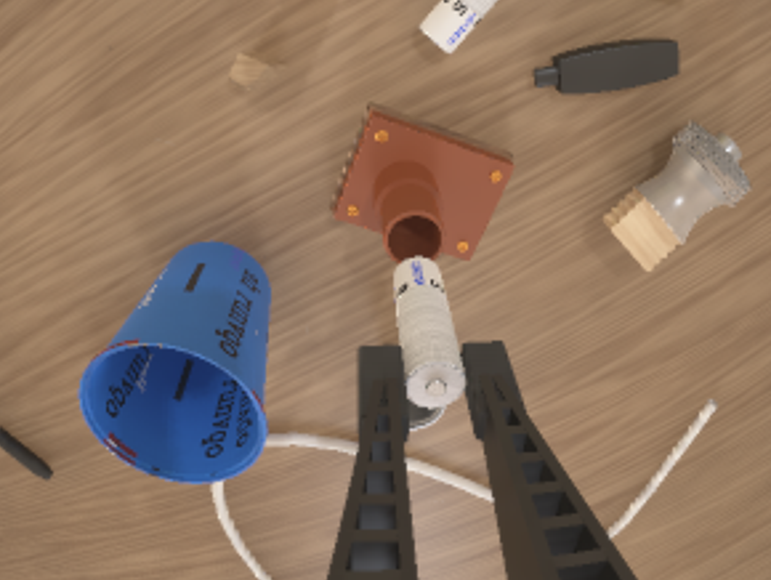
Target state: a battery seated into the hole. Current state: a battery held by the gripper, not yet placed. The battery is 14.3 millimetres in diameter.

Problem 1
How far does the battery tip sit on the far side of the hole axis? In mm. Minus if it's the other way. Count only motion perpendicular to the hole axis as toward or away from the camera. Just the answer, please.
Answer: 11

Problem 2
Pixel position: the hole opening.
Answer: (414, 240)

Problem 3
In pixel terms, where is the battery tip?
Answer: (416, 277)

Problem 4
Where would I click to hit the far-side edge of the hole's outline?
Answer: (419, 263)

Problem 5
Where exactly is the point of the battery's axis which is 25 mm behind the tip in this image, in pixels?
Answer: (425, 325)

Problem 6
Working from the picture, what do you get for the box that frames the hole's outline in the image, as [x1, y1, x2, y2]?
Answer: [387, 215, 441, 263]

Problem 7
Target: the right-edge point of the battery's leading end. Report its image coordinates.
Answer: (440, 272)

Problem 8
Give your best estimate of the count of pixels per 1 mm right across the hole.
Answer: 3.4

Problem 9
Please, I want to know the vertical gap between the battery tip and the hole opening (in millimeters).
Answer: 3

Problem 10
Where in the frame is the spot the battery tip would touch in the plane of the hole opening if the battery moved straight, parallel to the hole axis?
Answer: (415, 271)
